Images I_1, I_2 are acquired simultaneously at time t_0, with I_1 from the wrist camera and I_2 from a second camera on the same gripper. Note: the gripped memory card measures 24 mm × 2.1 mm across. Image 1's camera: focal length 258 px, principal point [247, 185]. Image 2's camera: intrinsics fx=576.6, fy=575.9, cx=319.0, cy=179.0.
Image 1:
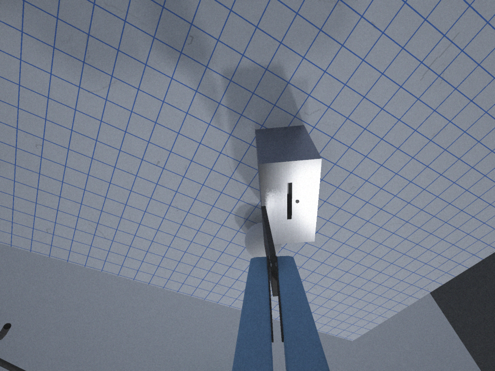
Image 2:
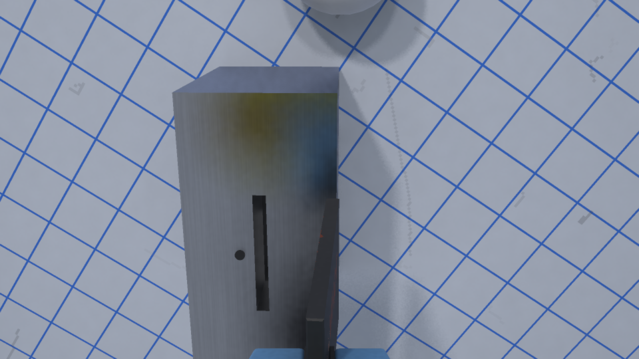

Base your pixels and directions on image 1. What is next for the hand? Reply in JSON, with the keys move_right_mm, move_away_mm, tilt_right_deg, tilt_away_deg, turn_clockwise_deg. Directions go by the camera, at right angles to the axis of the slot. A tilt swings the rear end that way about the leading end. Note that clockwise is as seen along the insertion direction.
{"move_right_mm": 14.5, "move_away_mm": -2.9, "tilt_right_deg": -3, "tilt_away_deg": 6, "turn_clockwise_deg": 0}
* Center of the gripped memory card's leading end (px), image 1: [264, 225]
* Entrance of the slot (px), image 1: [289, 201]
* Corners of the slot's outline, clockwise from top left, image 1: [287, 182], [292, 182], [291, 219], [287, 219]
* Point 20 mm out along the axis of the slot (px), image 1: [296, 229]
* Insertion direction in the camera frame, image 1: [-0.02, -0.57, 0.82]
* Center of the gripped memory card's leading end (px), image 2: [332, 261]
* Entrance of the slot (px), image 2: [261, 255]
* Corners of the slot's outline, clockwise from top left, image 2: [252, 195], [265, 195], [269, 311], [256, 310]
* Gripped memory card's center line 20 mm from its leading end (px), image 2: [323, 336]
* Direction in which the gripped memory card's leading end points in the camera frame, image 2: [0.09, -0.40, 0.91]
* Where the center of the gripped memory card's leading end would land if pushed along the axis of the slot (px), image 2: [334, 234]
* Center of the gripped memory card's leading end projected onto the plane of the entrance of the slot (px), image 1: [263, 210]
